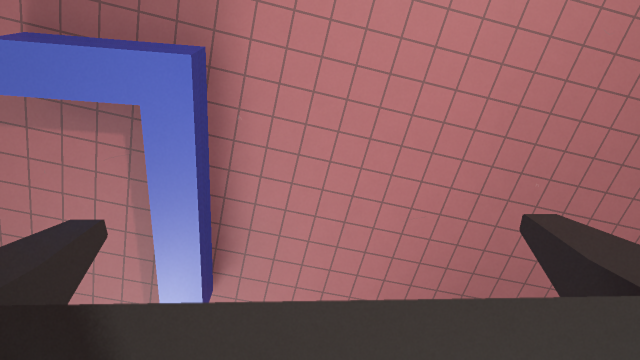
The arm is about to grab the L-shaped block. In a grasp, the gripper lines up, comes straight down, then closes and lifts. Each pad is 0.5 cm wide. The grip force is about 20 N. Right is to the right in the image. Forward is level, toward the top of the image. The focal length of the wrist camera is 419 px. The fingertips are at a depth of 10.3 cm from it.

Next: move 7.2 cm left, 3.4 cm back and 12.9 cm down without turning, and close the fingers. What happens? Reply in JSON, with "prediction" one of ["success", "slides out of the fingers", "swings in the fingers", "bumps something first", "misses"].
{"prediction": "success"}
